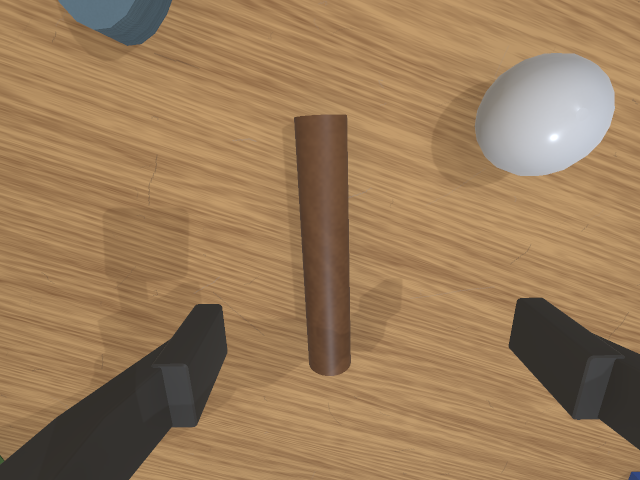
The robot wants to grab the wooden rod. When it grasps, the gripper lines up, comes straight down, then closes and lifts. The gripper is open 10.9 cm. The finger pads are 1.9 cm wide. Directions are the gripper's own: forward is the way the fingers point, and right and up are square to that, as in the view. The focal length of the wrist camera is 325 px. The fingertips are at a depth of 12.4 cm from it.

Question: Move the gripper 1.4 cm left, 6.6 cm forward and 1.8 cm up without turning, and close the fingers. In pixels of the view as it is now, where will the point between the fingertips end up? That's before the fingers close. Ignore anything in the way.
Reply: (327, 232)

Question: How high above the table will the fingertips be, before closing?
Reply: 0.8 cm

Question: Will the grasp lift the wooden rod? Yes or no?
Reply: Yes
